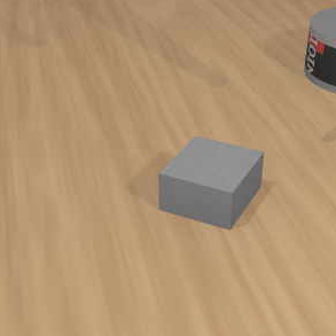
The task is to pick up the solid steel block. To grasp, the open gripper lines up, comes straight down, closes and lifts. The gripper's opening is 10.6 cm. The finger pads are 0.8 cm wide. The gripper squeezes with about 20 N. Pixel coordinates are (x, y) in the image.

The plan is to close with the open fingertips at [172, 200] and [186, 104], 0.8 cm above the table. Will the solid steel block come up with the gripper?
No.
